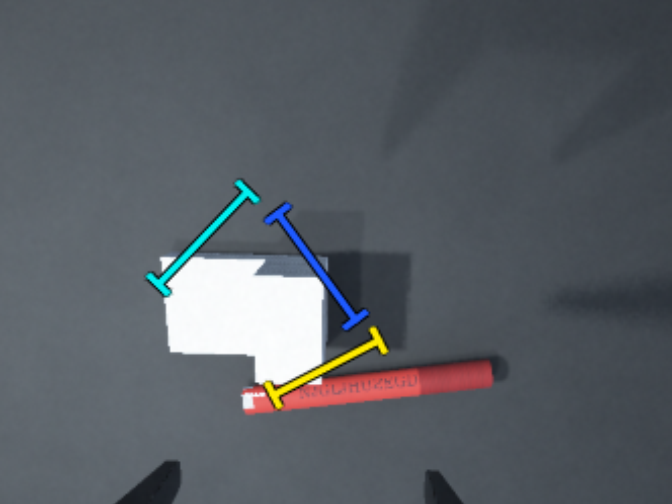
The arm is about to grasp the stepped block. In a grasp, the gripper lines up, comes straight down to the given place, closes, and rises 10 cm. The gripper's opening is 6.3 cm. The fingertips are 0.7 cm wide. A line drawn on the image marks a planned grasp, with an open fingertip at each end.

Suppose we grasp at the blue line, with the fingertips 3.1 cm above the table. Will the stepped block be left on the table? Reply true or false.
true
